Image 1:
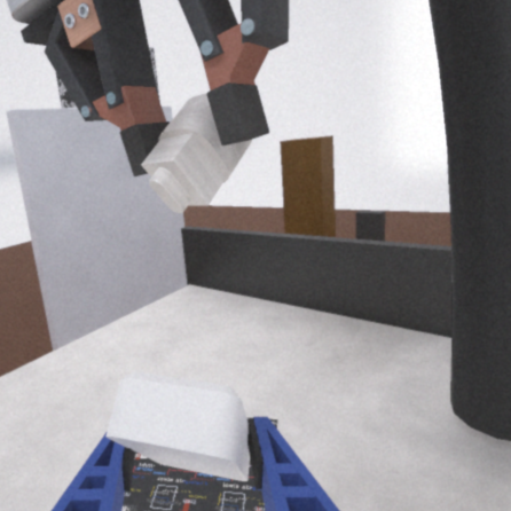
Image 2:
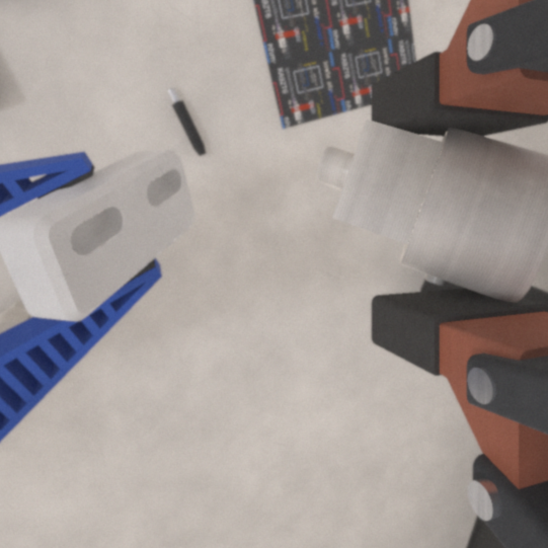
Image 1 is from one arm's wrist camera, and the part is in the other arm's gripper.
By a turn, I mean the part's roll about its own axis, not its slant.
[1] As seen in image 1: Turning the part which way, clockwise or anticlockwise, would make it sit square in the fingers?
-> Clockwise
